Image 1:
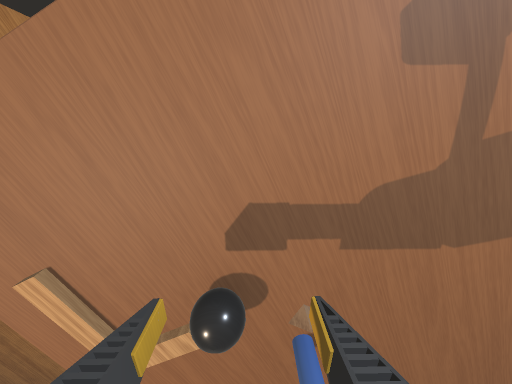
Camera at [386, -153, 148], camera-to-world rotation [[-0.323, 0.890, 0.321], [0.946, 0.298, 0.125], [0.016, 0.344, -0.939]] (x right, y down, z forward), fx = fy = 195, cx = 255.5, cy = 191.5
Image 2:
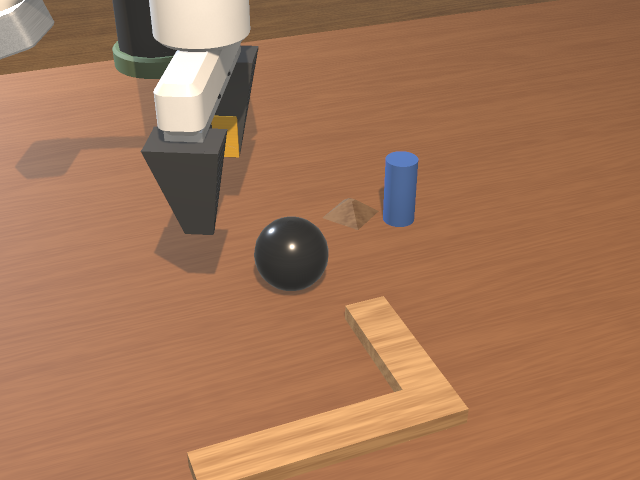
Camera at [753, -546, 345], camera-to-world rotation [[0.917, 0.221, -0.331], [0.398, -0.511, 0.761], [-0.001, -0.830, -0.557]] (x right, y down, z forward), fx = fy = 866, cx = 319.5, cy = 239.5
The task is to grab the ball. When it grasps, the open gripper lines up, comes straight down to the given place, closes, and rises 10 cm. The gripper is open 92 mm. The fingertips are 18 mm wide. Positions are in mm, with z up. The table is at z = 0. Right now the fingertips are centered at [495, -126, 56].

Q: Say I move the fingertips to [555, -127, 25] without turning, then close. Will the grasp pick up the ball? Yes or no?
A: Yes

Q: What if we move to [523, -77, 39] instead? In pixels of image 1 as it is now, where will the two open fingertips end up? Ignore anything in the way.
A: [230, 327] and [345, 325]

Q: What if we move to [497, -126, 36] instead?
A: [176, 284] and [301, 283]

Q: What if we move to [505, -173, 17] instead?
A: [125, 259] and [239, 258]
